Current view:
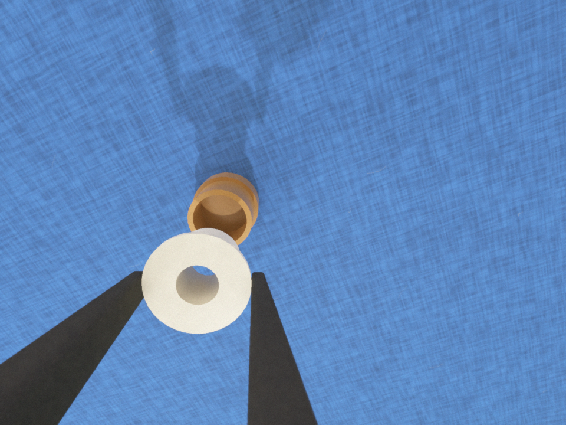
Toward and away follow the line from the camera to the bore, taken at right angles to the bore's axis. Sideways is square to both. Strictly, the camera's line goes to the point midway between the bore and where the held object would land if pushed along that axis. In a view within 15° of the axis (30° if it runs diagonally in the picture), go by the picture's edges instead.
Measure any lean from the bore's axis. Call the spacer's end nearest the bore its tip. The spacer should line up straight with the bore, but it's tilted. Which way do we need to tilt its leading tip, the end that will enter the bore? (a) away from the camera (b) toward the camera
b
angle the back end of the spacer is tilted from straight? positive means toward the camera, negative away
+9°
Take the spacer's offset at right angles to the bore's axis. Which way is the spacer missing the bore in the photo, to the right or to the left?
It's missing it to the right.
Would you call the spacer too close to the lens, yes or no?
No
